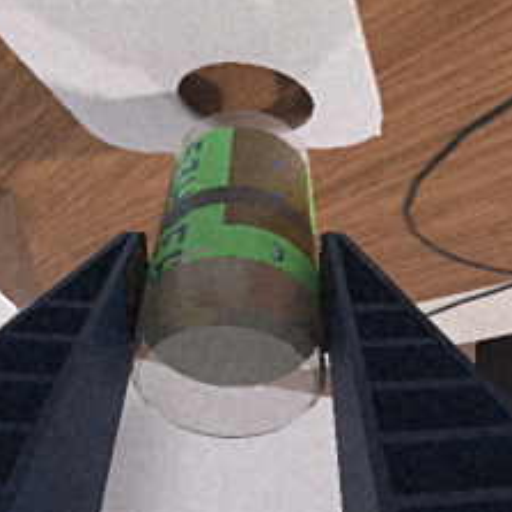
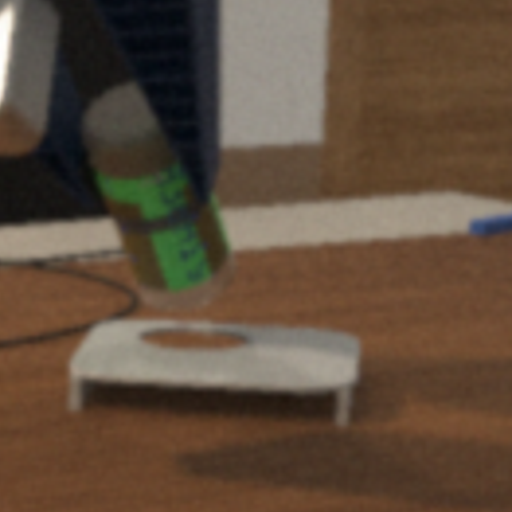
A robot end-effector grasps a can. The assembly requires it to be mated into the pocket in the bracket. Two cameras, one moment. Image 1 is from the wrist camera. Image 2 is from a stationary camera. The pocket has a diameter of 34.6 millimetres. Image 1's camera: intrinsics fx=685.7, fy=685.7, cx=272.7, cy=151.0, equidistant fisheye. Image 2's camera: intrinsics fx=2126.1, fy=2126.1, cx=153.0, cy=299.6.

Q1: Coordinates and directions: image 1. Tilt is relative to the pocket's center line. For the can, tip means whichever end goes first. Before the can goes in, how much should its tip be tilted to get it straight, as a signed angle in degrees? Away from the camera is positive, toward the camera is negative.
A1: -34°
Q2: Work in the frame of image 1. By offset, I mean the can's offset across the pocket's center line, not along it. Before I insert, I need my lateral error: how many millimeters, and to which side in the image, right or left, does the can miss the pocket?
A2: 1.6 mm, right
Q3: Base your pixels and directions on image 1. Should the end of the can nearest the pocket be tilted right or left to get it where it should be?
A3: right
